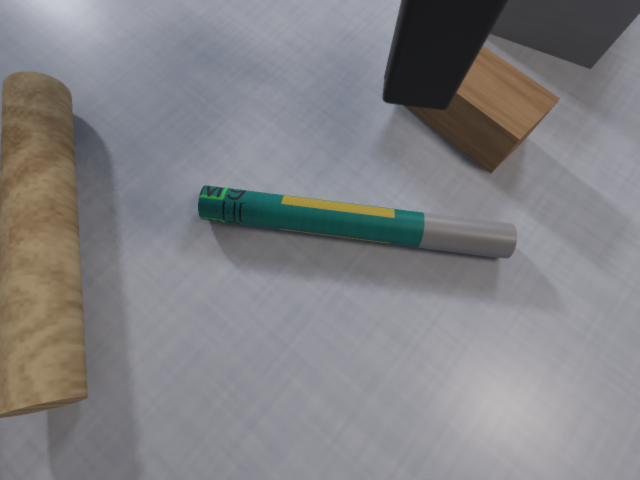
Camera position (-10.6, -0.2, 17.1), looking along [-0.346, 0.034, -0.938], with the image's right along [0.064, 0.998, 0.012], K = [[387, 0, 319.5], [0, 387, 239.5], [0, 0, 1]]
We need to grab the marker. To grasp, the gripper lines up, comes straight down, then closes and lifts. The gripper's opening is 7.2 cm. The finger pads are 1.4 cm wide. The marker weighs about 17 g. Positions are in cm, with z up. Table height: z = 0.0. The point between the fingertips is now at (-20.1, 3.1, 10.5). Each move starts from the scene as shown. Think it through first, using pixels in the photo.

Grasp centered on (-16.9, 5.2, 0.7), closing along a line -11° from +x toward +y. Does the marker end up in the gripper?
Open fingertips: (421, 307) and (426, 162)
Their height above the table: 0.7 cm
Way in: clear.
The fingers overlap it by 1.0 cm from their tips.
Width at the pads: 1.5 cm
Once gripped, the pads press on it head-on.
Weight: about 17 g
Center of mass: (355, 221), 3.1 cm horizontally from the middle of where it's gripped
The pads can hold that.
Answer: Yes

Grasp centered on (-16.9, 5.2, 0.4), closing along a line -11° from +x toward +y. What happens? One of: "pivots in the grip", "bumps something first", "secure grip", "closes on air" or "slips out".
Open fingertips: (419, 310) and (424, 166)
Their height above the table: 0.4 cm
Way in: clear.
The fingers overlap it by 1.2 cm from their tips.
Width at the pads: 1.5 cm
Once gripped, the pads press on it head-on.
Weight: about 17 g
Center of mass: (355, 221), 3.1 cm horizontally from the middle of where it's gripped
The pads can hold that.
Answer: secure grip

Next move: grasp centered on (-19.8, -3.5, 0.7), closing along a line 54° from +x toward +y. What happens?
Open fingertips: (174, 147) and (296, 220)
Their height above the table: 0.7 cm
Way in: a finger hits the marker at (299, 208).
Answer: A finger hits the marker on the way in.

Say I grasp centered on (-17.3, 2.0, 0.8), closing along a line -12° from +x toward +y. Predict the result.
Open fingertips: (344, 303) and (361, 158)
Their height above the table: 0.8 cm
Way in: clear.
The fingers overlap it by 0.8 cm from their tips.
Width at the pads: 1.5 cm
Once gripped, the pads press on it head-on.
Weight: about 17 g
Center of mass: (355, 221), 0.1 cm horizontally from the middle of where it's gripped
The pads can hold that.
Answer: It's held firmly, and lifts cleanly.

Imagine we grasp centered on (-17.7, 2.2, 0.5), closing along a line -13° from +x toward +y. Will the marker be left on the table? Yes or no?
Open fingertips: (345, 294) and (365, 154)
Their height above the table: 0.5 cm
Way in: clear.
The fingers overlap it by 1.1 cm from their tips.
Width at the pads: 1.5 cm
Once gripped, the pads press on it head-on.
Weight: about 17 g
Center of mass: (355, 221), 0.1 cm horizontally from the middle of where it's gripped
The pads can hold that.
Answer: No

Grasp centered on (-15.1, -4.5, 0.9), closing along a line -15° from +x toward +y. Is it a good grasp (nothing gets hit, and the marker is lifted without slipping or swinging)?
Open fingertips: (180, 367) and (231, 206)
Their height above the table: 0.9 cm
Way in: a finger hits the marker at (218, 197).
Answer: No.
